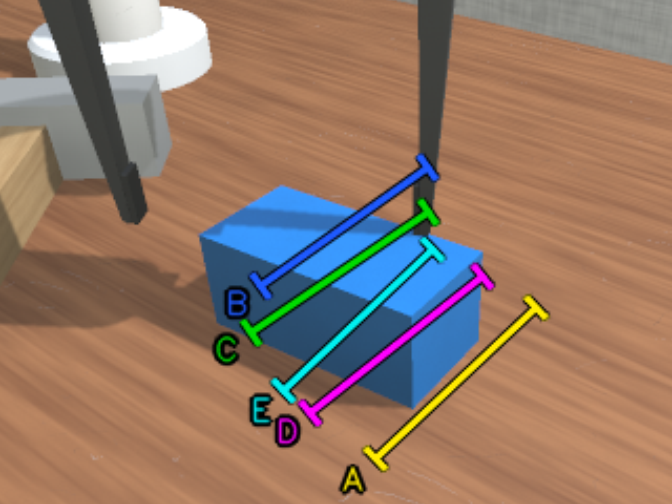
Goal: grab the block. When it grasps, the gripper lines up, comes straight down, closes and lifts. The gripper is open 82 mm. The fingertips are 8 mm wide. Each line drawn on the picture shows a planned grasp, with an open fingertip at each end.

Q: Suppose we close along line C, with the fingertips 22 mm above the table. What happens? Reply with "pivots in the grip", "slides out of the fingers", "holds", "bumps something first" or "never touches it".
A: holds
